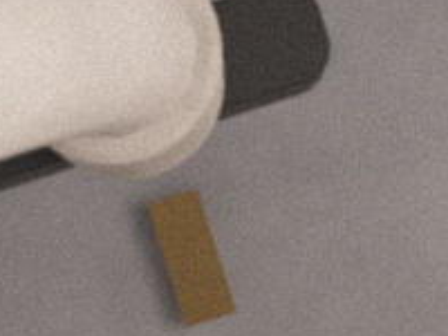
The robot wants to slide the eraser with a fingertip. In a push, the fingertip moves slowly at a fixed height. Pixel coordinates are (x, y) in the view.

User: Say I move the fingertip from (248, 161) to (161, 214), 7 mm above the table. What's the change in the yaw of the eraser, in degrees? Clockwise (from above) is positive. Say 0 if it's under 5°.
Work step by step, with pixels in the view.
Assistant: In the view, it goes mostly left.
The center of mass is at (192, 258).
The push's line passes above the center of mass.
Pushing left, above the center of mass, turns it counterclockwise.
Answer: -35
